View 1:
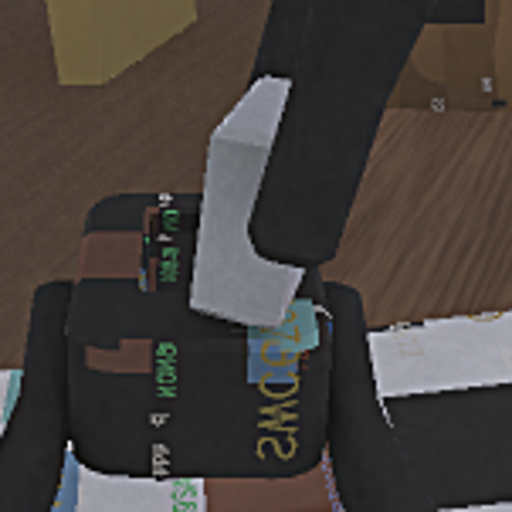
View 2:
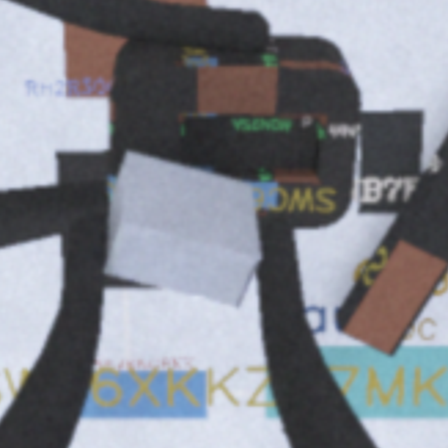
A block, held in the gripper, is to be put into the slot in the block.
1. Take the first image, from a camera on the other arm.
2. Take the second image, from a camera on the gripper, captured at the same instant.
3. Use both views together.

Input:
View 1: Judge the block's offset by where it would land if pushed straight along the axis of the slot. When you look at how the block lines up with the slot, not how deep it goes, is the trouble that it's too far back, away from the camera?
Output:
No

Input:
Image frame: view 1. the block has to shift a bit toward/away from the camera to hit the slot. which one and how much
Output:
away, 10.5 mm

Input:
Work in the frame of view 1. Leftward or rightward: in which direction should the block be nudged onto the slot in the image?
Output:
Leftward

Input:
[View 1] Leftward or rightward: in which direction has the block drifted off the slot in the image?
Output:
Rightward

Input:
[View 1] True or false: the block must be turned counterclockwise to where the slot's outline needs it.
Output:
True

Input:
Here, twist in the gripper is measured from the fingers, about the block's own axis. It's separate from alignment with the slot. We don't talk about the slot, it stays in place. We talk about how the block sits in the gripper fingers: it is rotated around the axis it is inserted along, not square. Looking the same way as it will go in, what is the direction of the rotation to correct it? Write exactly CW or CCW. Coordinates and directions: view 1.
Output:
CCW

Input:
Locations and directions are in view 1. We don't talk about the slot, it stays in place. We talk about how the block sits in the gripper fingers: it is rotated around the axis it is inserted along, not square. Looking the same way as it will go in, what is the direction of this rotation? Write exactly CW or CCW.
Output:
CW

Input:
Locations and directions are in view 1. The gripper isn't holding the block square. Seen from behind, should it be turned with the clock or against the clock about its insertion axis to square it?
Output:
It should be turned against the clock.

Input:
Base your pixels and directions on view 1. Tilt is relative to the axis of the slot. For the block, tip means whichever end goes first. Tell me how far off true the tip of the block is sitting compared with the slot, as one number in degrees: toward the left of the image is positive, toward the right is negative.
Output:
5.6°

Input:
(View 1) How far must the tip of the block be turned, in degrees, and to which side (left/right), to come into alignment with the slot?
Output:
5.6 degrees, right
